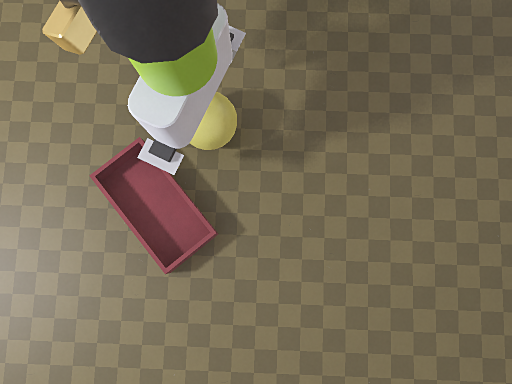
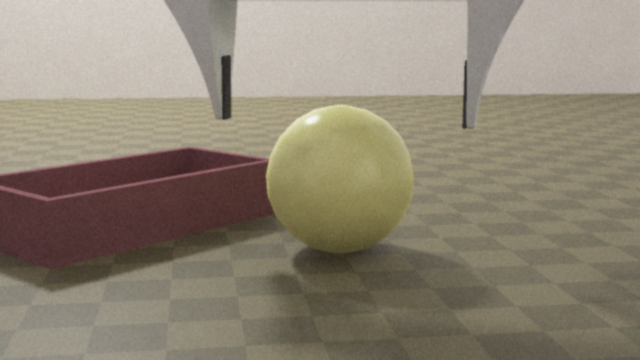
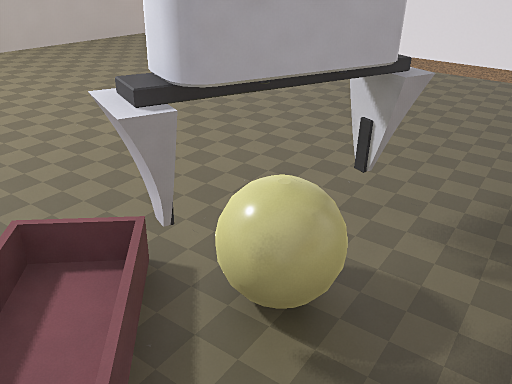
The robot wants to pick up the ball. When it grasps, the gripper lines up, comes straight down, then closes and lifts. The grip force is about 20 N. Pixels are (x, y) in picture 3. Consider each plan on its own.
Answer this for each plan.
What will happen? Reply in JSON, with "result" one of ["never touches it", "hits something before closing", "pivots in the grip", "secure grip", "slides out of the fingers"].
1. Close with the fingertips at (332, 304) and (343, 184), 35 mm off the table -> {"result": "slides out of the fingers"}
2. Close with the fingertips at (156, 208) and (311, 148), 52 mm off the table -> {"result": "never touches it"}
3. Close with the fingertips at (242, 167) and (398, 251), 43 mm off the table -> {"result": "slides out of the fingers"}
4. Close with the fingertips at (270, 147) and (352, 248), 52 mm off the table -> {"result": "slides out of the fingers"}
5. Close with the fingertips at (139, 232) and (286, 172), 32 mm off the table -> {"result": "never touches it"}
